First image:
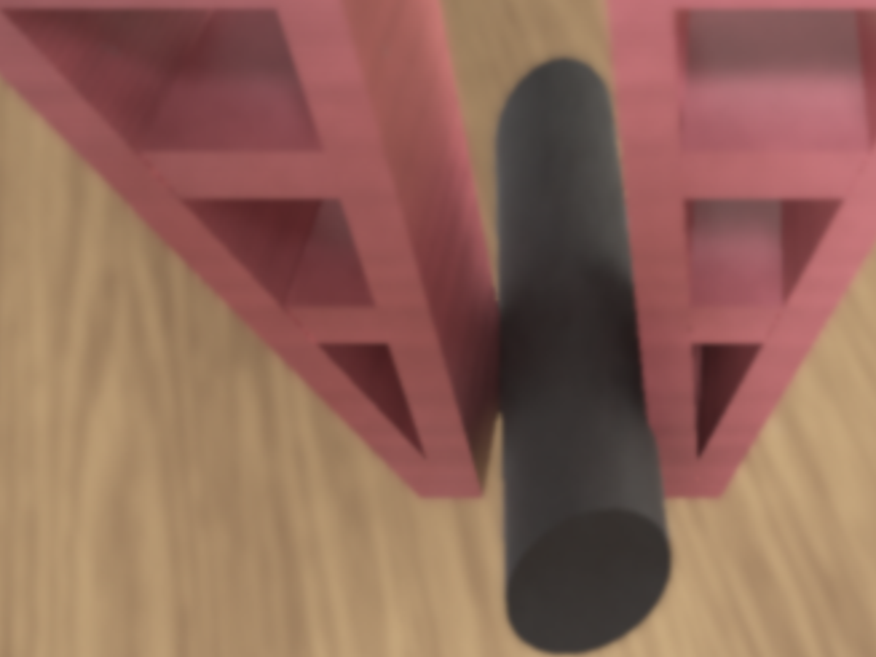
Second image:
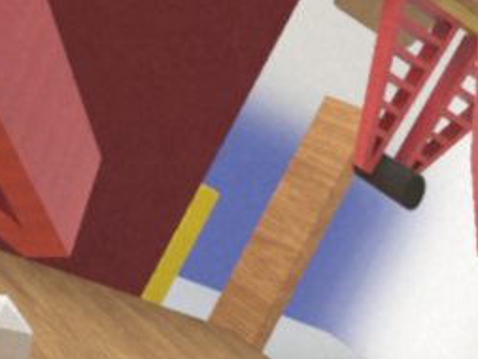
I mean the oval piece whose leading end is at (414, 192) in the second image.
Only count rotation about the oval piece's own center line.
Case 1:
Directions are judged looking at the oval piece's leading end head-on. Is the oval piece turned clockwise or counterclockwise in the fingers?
Counterclockwise
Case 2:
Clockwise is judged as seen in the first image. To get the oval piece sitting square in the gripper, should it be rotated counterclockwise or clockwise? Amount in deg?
19 deg counterclockwise
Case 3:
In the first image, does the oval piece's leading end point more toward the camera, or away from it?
Away
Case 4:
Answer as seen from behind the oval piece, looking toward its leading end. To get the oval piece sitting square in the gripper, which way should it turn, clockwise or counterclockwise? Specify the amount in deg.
19 deg counterclockwise
